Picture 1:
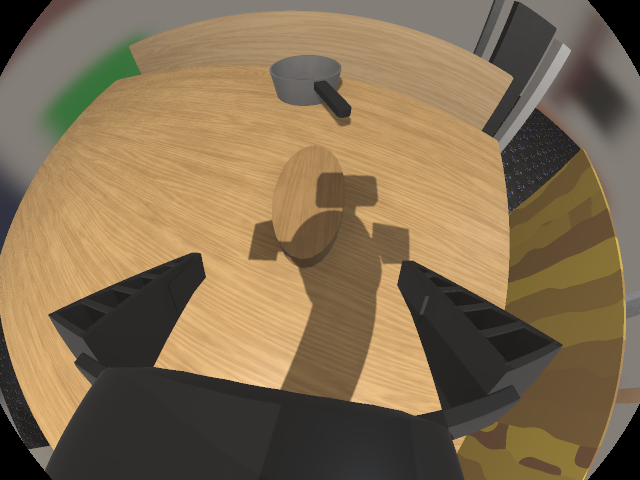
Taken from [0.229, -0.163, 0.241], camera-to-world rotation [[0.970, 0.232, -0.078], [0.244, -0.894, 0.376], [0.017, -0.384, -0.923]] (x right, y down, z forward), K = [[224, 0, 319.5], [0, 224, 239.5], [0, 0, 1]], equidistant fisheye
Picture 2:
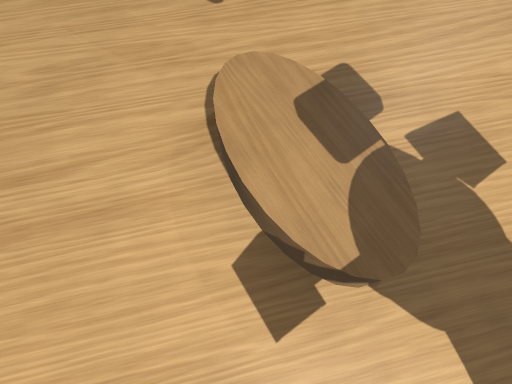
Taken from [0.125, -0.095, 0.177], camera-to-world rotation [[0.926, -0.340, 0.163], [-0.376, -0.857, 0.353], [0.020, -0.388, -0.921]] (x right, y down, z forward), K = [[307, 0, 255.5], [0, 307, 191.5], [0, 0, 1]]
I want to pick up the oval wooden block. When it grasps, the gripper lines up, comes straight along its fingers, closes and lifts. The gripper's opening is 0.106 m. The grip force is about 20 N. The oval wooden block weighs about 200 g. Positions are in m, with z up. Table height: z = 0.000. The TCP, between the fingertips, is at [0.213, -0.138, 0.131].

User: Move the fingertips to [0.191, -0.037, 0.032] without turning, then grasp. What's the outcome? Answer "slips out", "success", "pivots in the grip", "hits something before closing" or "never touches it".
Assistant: success

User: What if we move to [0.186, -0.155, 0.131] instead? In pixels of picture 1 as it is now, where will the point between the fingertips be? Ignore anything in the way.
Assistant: [237, 288]

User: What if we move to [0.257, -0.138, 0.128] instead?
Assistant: [380, 292]

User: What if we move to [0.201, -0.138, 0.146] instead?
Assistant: [269, 255]

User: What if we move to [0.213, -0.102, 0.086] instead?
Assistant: [315, 241]

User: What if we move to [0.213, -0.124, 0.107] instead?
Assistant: [306, 260]

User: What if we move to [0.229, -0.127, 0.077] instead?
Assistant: [327, 280]

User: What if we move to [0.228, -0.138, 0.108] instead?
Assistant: [325, 287]

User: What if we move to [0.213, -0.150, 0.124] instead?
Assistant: [292, 295]
